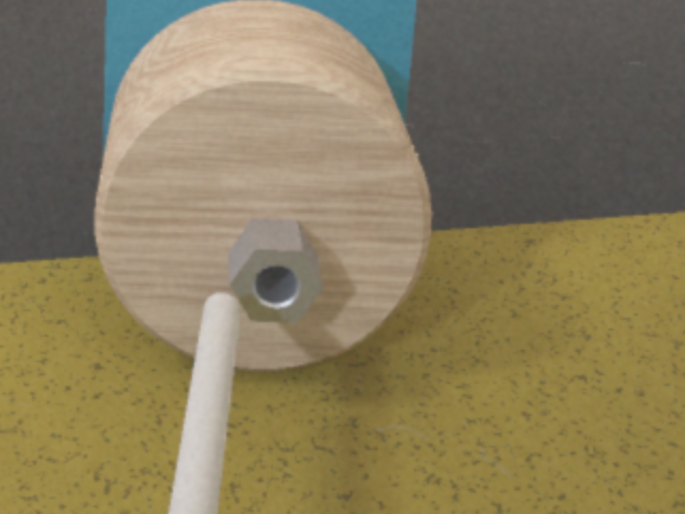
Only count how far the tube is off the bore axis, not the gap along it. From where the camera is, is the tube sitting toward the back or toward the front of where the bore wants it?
front
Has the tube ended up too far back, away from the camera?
No
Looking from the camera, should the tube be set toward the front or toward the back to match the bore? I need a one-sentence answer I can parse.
It should be set toward the back.
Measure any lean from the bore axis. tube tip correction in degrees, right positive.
-6
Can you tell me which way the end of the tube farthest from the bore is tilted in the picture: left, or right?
Left
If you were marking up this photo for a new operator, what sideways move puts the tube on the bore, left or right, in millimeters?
Right, 10 mm
